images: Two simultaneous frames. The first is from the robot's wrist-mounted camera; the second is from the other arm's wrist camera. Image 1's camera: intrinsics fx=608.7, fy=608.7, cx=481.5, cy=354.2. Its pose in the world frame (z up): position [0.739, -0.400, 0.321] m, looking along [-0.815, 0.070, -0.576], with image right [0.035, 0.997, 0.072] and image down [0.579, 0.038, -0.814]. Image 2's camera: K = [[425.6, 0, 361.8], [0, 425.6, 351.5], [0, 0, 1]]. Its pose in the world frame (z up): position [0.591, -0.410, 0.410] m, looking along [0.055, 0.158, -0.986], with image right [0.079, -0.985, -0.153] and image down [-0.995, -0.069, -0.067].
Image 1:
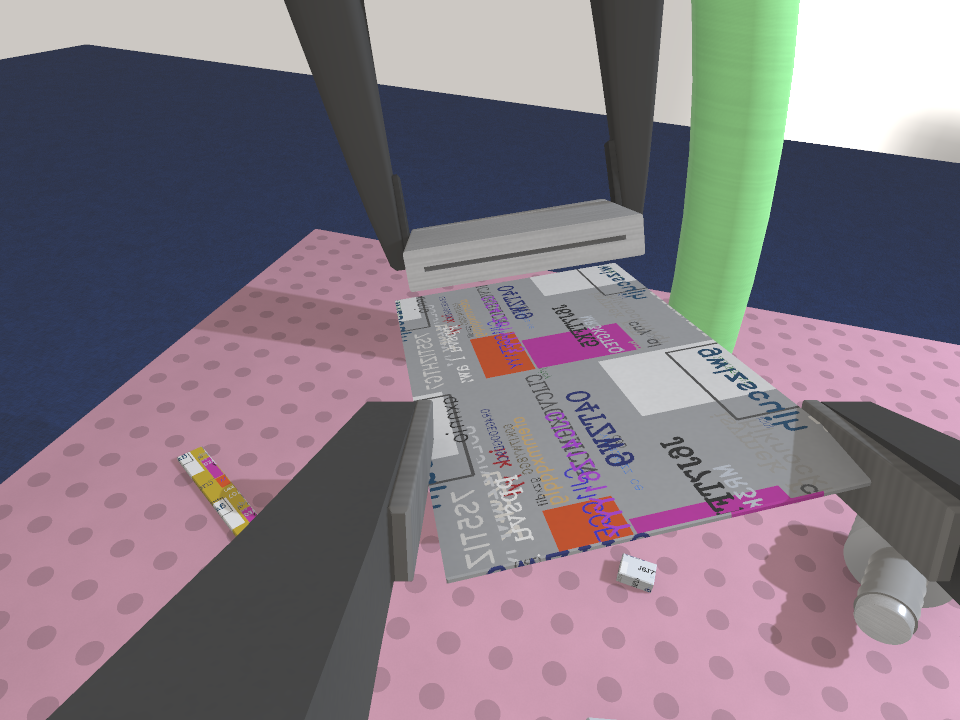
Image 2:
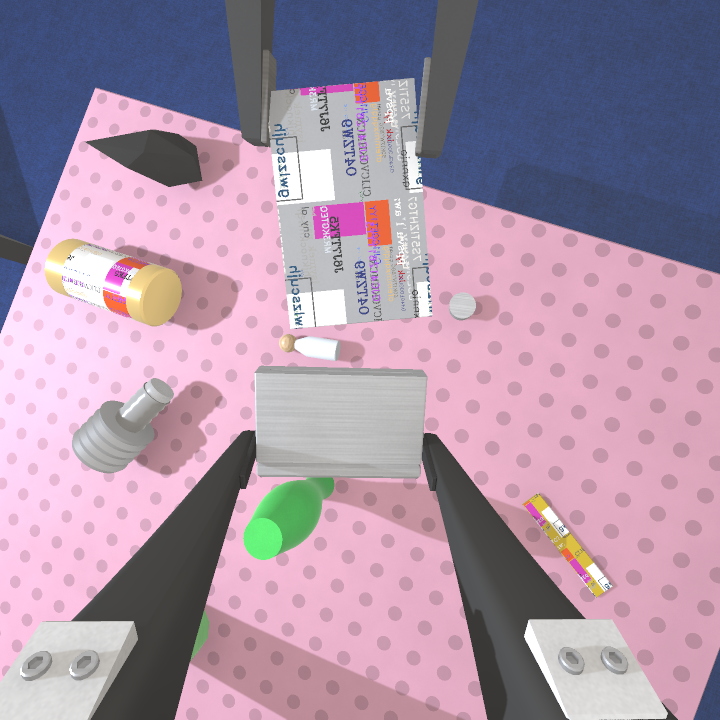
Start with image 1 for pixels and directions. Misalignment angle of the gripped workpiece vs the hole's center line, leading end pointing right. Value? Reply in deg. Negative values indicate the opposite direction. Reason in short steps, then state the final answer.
Leading end at (507, 282)
50 mm back along its center line: (575, 381)
If it were straight, that would be at (535, 352)
The difference has a component of 41.8 px right
At about 6.04 px/mm, that's 41.8 / 6.04 = 6.9 mm
Its rear end leans asin(6.9 / 50) = 8° that way, so its leading end points left
Answer: -8

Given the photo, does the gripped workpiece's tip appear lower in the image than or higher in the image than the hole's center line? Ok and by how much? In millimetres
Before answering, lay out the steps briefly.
Leading end at (507, 282), hole at (525, 253)
Gap along the axis ≈ 18.4 mm
Pushed straight in, it lands at (500, 267)
Its miss has a component of 13.5 px down in the image
Scale that way ≈ 3.72 px/mm
Offset = 13.5 / 3.72 = 3.6 mm
Answer: Lower, 3.6 mm

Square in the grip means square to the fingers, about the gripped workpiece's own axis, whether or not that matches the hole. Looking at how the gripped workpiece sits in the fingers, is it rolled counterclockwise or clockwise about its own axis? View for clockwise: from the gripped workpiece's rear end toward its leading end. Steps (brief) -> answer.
Across its leading end, its midline runs from (401, 301) to (609, 265)
Square in the fingers, that would run from (399, 289) to (608, 276)
So it's rolled about 6° counterclockwise
Answer: Counterclockwise

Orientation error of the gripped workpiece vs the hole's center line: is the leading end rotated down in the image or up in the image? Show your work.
Leading end at (507, 282)
50 mm back along its center line: (575, 381)
If it were straight, that would be at (535, 352)
The difference has a component of 30.6 px down in the image
At about 5.69 px/mm, that's 30.6 / 5.69 = 5.4 mm
Its rear end leans asin(5.4 / 50) = 6° that way, so its leading end points up in the image
Answer: Up

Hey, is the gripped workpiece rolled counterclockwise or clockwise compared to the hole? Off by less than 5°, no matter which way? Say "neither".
neither

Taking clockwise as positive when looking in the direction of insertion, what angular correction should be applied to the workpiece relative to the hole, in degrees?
-2°
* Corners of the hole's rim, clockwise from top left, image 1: (427, 266), (622, 235), (622, 240), (428, 271)
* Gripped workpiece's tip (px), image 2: (361, 322)
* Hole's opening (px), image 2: (341, 371)
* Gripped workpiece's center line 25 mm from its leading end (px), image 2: (355, 256)
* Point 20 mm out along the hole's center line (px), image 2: (343, 319)
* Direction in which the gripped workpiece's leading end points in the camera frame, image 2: [0.09, 0.99, 0.09]
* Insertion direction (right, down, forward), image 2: [-0.03, 0.98, 0.21]
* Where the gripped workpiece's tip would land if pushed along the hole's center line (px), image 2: (359, 369)

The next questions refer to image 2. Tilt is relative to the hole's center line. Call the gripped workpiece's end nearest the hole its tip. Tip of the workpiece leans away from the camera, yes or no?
No

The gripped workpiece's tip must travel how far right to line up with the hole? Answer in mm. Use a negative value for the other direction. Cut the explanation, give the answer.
-6.9

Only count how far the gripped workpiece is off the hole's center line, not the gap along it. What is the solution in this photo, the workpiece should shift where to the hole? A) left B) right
A

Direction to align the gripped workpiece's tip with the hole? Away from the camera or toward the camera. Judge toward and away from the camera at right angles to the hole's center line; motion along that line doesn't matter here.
Toward
